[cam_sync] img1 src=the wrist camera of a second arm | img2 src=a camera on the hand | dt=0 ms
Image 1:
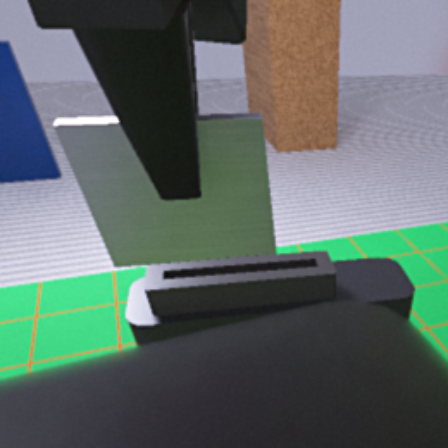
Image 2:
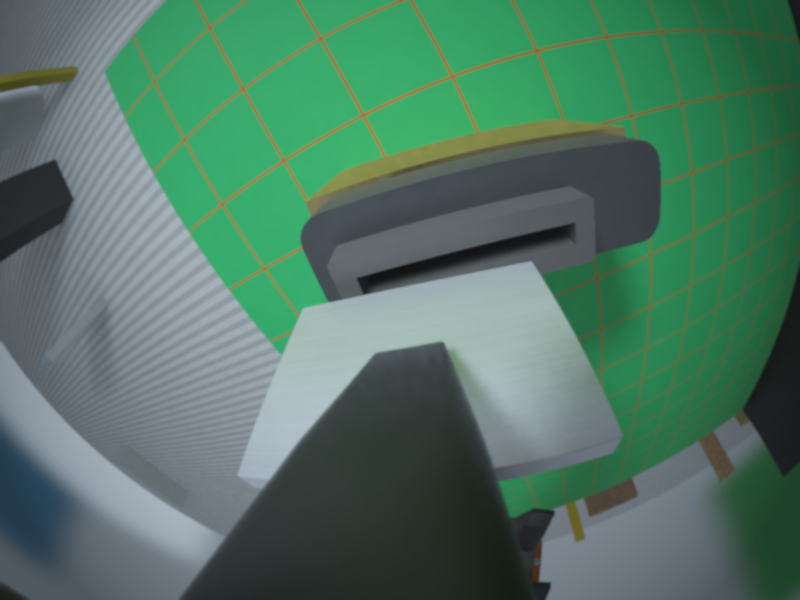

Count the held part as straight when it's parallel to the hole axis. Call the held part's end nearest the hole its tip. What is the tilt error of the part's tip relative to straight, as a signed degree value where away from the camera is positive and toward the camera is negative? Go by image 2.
-2.9°
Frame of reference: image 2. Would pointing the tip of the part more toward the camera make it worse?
Yes
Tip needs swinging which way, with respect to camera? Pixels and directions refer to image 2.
Away from the camera.
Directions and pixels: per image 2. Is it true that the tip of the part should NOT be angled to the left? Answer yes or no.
no
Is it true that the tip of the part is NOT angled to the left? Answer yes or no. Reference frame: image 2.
yes
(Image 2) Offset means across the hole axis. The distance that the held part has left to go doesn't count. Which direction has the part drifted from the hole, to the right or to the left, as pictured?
It has drifted to the left.
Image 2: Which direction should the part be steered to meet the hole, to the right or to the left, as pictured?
It should be steered to the right.
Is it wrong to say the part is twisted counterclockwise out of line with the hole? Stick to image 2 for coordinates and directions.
Yes
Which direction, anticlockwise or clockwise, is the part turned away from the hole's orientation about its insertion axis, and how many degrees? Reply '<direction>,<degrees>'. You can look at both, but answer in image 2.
clockwise,2.0
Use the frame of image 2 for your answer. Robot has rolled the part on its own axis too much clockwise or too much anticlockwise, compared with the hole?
clockwise
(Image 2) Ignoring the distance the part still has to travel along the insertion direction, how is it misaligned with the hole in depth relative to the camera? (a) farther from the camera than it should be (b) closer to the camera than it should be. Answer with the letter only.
a
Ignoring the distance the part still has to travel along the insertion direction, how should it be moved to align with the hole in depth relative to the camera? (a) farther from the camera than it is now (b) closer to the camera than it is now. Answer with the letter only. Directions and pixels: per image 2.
b
